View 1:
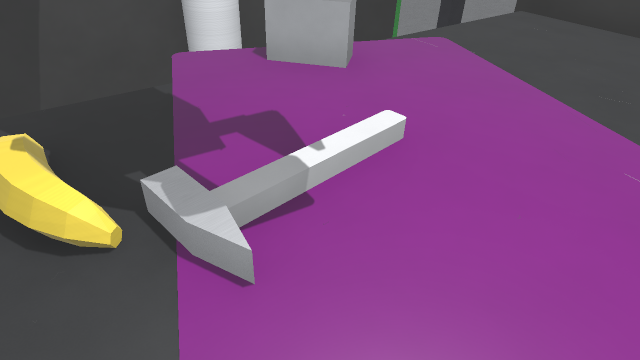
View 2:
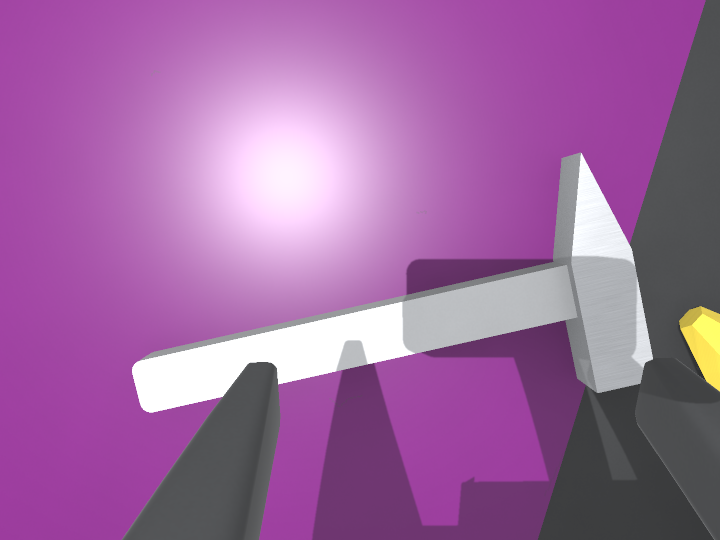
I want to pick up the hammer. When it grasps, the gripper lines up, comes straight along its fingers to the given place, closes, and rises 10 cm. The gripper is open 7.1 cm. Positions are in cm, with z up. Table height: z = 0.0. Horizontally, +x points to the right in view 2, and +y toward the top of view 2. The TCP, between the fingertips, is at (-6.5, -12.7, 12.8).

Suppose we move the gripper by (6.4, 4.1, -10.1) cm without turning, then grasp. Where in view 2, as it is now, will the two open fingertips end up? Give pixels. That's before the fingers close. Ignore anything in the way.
(497, 198) and (702, 196)

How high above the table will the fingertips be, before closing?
2.7 cm

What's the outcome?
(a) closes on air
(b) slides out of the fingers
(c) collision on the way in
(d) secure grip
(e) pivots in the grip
a
